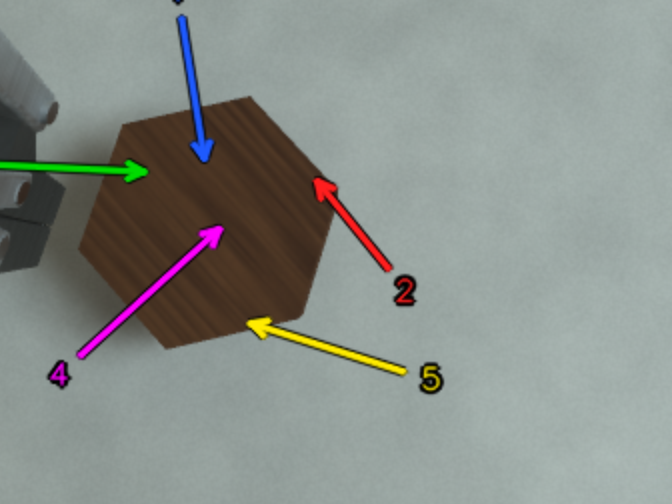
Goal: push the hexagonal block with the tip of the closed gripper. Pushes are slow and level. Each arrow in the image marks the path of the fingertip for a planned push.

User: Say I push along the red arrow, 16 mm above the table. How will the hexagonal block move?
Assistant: It slides, and turns counterclockwise by about 15° (seen from above).
